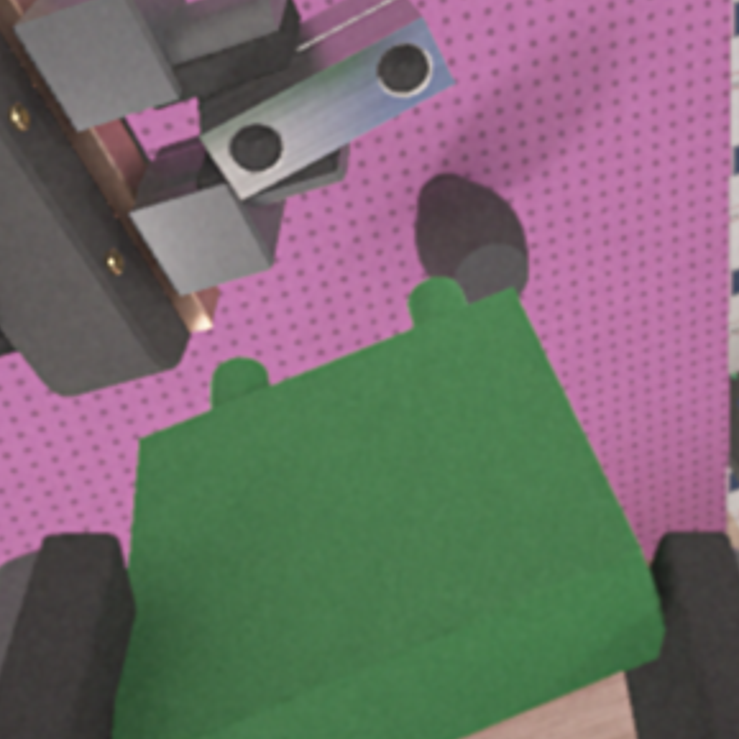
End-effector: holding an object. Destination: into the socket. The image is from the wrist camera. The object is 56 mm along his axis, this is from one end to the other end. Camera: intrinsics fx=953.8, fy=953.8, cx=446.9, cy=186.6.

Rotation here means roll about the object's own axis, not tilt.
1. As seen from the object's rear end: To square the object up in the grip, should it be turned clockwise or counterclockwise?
clockwise
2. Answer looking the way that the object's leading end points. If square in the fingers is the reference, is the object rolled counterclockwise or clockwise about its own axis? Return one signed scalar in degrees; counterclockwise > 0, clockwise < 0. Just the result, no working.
22
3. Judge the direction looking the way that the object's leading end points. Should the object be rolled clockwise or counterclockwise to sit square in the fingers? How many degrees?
clockwise, 22°
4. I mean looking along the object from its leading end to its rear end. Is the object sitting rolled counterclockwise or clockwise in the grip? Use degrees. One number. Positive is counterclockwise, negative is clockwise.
-22
